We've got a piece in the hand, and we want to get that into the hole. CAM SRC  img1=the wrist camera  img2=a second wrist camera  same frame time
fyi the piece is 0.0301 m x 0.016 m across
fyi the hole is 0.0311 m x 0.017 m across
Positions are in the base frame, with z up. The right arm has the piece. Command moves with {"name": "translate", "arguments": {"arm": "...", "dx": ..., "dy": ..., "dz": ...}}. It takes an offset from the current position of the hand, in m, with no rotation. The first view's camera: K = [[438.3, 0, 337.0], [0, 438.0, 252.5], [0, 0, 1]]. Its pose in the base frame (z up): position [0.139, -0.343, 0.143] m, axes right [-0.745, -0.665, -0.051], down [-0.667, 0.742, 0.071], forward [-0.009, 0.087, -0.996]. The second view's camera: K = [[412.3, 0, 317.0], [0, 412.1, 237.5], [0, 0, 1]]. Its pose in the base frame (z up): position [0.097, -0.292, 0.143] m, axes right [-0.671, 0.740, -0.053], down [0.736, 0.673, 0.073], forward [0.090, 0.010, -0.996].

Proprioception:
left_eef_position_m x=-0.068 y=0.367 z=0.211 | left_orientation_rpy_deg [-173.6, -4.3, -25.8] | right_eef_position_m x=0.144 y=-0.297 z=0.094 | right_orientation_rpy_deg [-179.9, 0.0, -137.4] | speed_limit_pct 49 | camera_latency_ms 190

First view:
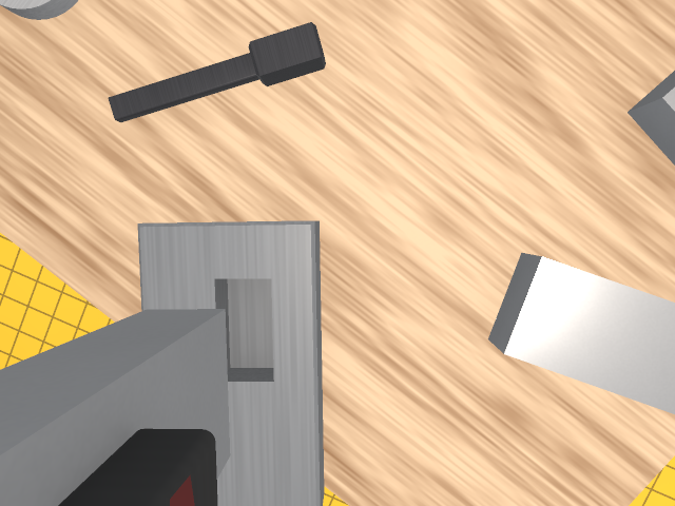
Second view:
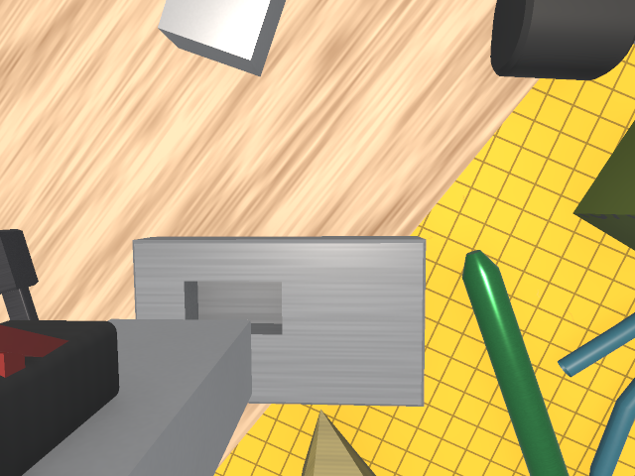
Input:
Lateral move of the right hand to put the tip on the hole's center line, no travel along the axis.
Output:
{"name": "translate", "arguments": {"arm": "right", "dx": 0.000, "dy": 0.000, "dz": 0.000}}
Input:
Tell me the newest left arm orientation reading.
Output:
[-173.6, -4.3, -25.8]
